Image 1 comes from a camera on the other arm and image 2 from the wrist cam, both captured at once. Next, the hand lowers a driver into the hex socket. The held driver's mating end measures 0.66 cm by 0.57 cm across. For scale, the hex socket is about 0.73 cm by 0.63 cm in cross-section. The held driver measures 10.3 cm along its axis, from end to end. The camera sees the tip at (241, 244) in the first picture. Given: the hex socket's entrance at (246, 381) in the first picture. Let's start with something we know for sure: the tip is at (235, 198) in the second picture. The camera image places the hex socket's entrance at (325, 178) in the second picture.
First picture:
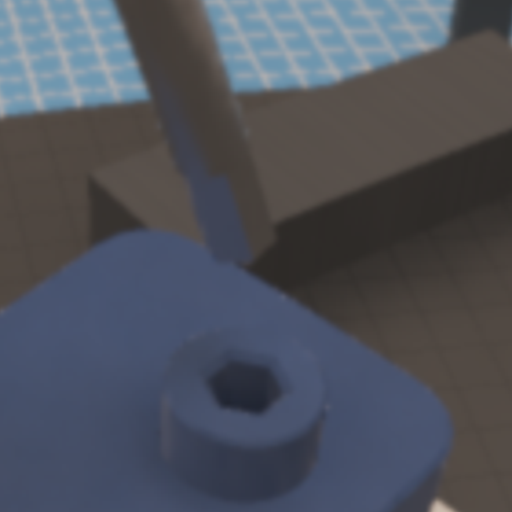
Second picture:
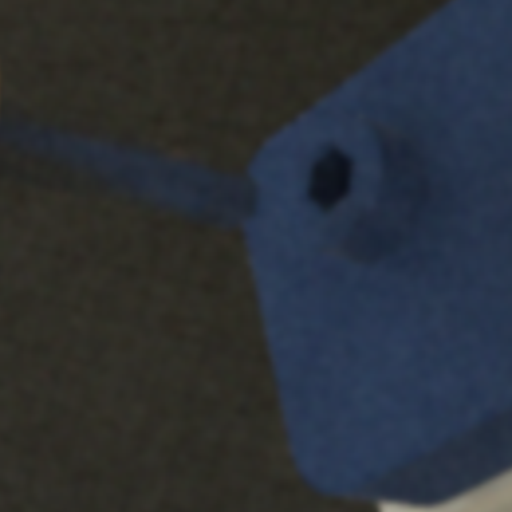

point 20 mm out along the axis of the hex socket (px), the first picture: (263, 207)
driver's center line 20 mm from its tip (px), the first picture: (177, 54)
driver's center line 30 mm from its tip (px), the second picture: (61, 153)
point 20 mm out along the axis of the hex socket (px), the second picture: (190, 129)
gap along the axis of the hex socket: 12.0 mm
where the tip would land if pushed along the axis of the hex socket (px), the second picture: (314, 224)
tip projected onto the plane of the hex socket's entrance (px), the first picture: (232, 342)

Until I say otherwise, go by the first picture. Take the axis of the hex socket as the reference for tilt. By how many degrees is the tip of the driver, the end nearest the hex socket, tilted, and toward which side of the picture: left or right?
17° to the right

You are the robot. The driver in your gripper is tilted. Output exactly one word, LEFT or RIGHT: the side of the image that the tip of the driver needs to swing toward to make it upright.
LEFT

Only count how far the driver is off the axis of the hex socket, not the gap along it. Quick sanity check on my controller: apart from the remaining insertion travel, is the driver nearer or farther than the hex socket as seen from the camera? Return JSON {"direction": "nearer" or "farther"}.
{"direction": "farther"}

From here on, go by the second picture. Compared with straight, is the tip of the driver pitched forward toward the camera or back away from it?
The tip is pitched back away from the camera.

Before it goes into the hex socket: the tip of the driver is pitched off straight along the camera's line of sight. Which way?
Away from the lens
